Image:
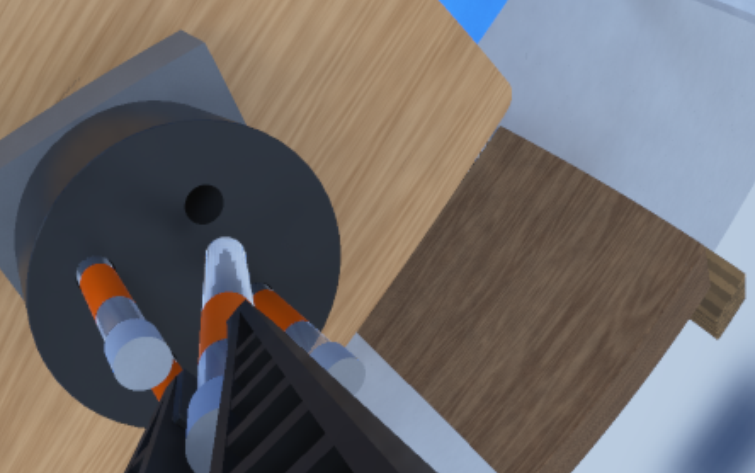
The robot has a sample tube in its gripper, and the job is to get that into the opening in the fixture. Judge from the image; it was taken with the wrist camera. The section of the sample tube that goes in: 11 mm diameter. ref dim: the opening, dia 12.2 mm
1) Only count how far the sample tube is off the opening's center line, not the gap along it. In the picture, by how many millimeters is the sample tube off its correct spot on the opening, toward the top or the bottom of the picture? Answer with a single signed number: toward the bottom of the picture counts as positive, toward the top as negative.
+9.7 mm

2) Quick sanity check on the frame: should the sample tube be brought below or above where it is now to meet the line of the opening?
Above

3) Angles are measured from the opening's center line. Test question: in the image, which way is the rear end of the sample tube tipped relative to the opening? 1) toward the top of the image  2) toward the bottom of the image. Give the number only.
1

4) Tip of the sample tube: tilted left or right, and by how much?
Right by 20°
